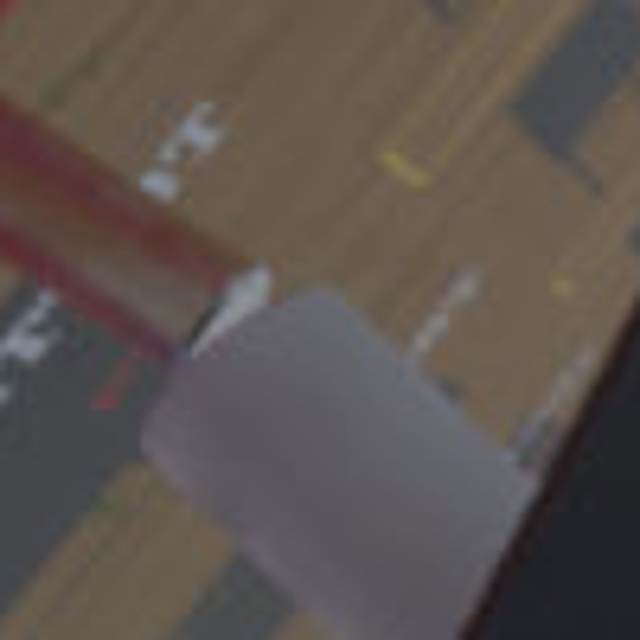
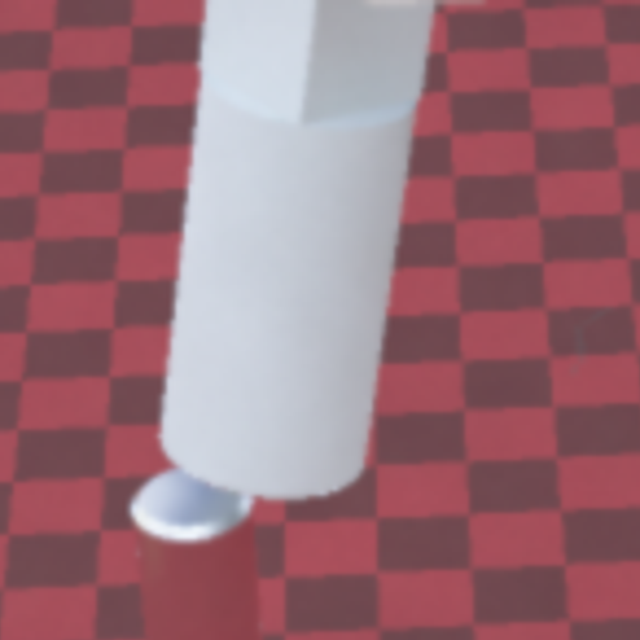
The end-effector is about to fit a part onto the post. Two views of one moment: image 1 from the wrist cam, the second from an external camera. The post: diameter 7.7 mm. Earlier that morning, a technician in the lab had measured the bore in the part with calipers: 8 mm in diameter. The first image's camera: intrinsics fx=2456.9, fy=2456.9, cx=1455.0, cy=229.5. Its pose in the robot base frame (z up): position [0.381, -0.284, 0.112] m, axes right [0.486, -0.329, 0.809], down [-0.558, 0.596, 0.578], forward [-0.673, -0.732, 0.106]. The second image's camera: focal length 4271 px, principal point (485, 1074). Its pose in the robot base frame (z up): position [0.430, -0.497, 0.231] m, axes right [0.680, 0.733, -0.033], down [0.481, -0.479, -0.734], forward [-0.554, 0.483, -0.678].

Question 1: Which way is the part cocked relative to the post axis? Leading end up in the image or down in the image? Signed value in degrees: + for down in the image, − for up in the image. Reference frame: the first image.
-10.0
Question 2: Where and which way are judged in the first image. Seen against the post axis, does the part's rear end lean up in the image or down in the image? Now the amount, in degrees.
Down, 10.0 deg
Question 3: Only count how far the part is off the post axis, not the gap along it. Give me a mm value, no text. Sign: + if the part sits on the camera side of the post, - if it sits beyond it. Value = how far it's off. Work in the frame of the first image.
4.5
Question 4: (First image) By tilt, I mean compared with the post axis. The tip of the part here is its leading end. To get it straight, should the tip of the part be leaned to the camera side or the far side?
Lean it 7.7° to the camera side.
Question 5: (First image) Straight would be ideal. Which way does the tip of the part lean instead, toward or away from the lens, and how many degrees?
Away from the lens, 7.7°
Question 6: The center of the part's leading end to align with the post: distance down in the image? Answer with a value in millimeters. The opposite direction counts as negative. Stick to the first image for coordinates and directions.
-1.5
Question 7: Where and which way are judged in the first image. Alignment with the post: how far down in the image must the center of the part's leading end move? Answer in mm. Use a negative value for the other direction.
-1.5
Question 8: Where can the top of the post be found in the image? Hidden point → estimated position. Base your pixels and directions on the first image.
(228, 327)
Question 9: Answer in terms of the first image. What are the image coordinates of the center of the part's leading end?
(242, 370)
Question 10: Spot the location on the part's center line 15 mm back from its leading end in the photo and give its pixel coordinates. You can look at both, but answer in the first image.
(431, 555)
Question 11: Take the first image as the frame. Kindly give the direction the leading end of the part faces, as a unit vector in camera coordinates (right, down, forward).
[-0.73, -0.68, 0.07]
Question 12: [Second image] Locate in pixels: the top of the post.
(191, 497)
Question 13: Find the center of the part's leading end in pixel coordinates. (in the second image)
(262, 452)
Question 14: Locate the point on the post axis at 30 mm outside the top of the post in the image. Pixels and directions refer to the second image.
(150, 79)
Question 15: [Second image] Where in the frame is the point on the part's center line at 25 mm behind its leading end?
(310, 82)
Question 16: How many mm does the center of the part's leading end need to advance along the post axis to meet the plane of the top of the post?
3.2 mm
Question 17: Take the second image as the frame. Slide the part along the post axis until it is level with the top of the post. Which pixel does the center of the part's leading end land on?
(265, 494)
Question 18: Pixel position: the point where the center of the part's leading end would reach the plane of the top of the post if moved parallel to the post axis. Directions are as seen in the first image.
(191, 337)
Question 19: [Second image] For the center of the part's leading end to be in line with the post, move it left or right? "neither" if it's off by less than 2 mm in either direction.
Left
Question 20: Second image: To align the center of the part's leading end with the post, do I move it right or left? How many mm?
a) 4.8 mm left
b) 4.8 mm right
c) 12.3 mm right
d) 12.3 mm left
a
